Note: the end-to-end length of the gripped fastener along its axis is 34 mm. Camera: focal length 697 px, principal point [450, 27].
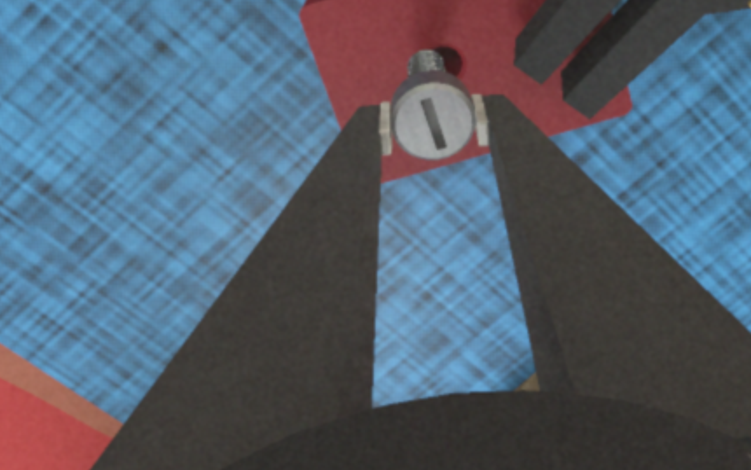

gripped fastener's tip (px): [425, 66]
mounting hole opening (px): [443, 65]
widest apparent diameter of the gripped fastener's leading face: 36 px
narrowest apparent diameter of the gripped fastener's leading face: 33 px
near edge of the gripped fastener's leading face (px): [423, 49]
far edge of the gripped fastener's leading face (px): [427, 82]
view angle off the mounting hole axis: 21°
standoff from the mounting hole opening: 6.7 mm
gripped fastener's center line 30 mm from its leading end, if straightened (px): [428, 114]
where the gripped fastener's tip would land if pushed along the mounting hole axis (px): [424, 57]
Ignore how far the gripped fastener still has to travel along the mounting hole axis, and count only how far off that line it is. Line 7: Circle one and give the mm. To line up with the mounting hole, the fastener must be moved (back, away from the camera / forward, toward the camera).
Back, away from the camera, 2.9 mm
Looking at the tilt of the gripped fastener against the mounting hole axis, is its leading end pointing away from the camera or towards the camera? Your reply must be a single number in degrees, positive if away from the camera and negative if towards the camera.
-1
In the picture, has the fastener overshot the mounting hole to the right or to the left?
It has overshot to the left.
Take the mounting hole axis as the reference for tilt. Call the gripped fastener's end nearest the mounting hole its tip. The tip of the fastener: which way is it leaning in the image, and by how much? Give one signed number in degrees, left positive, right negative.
2°
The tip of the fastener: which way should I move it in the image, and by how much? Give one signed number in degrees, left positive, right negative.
-2°
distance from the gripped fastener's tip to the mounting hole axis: 5.8 mm
